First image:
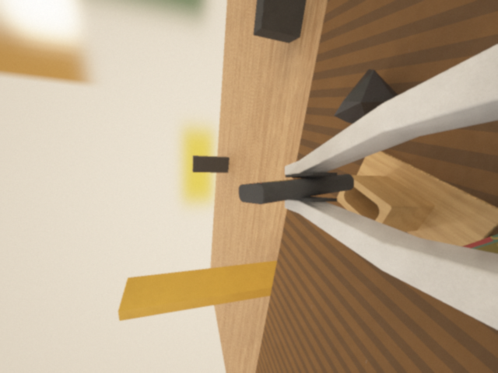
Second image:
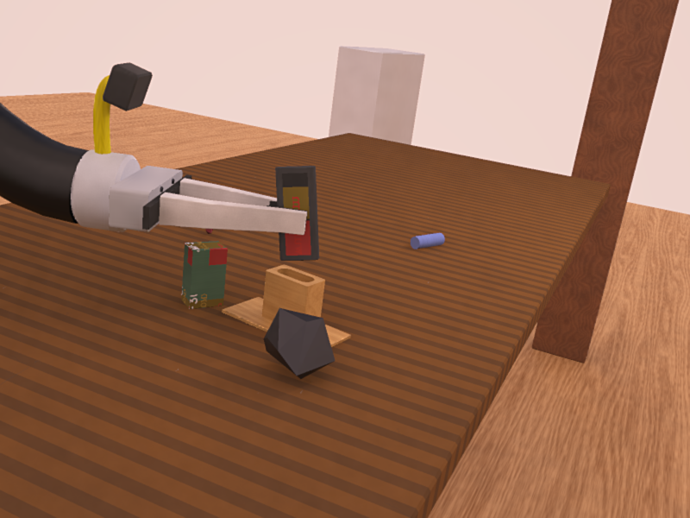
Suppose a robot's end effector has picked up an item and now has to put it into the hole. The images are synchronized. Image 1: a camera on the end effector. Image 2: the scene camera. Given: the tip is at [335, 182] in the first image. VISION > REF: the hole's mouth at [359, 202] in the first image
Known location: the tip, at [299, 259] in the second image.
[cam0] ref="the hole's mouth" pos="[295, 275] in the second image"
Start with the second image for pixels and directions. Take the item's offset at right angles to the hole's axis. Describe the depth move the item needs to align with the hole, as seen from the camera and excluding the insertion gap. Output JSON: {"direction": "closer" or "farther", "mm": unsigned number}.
{"direction": "farther", "mm": 17.8}

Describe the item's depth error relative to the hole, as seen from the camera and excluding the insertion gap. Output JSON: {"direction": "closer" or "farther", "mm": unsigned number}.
{"direction": "closer", "mm": 17.8}

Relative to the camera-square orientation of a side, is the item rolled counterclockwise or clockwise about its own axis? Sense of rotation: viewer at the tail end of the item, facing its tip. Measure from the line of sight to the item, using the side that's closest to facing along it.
Clockwise
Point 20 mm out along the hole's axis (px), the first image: [341, 203]

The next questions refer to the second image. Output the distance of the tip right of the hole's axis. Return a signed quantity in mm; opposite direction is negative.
2.2

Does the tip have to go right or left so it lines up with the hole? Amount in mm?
Left, 2.2 mm
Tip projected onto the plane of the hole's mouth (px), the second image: [297, 282]

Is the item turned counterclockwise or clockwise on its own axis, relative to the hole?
Counterclockwise
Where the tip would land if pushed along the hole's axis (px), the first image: [356, 182]
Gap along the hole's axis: 22.3 mm
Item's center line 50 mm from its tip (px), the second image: [297, 204]

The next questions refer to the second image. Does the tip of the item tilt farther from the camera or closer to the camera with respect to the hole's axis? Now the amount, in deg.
Closer, 6.6°
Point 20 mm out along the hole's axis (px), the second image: [297, 255]

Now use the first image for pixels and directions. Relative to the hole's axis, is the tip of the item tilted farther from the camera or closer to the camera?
Farther

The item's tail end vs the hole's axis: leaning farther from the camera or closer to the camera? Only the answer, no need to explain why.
Closer
